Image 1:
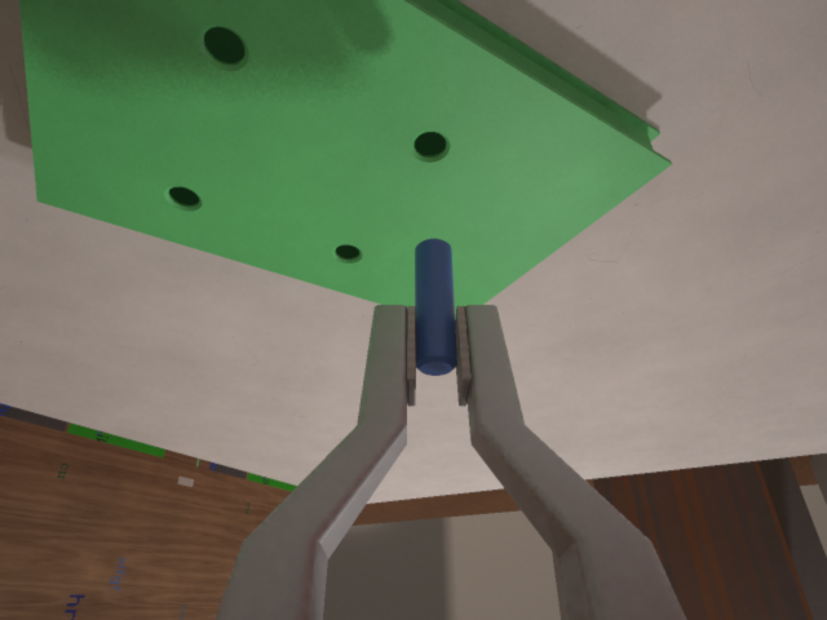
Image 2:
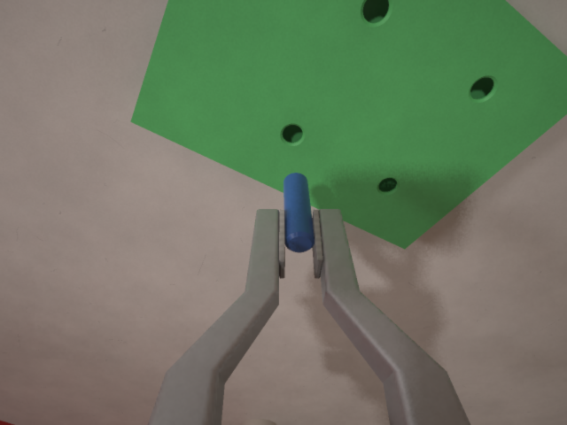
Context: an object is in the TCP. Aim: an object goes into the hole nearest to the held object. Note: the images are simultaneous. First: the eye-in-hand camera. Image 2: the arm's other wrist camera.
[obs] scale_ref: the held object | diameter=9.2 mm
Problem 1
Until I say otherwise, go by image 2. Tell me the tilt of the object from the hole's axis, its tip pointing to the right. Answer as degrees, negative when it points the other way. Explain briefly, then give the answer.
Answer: Tip at (295, 181)
30 mm back along its center line: (299, 237)
If it were straight, that would be at (298, 237)
The difference has a component of 0.7 px to the right
At about 3.22 px/mm, that's 0.7 / 3.22 = 0.2 mm
Its back end leans asin(0.2 / 30) = 0° that way
=> 0
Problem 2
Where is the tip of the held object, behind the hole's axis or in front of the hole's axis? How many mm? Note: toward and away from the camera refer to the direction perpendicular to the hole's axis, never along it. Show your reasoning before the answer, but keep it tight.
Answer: Image 2: tip at (295, 181), hole at (292, 135)
Image 1: tip at (433, 247), hole at (430, 147)
Let g be the gap along the axis, d the offset away from image 2's camera, and s the offset to the right in image 2
s ≈ 0.1 mm
In image 2 it looks 17.0 mm out along the axis: 0.47 g + 0.88 d = 17.0
In image 1 it looks 23.7 mm out along the axis: 0.65 g - 0.76 d + 0.01 s = 23.7
Solving: g = 36.3 mm, d = -0.1 mm
=> in front, 0.1 mm
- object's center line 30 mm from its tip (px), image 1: (435, 356)
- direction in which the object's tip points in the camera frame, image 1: [0.01, -0.86, 0.50]
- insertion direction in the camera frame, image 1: [0.00, -0.86, 0.50]
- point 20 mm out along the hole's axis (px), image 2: (294, 158)
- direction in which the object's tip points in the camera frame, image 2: [-0.01, -0.66, 0.75]
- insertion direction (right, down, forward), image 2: [0.00, -0.66, 0.75]
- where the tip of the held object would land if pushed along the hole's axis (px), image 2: (292, 135)
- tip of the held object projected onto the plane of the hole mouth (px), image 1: (430, 147)
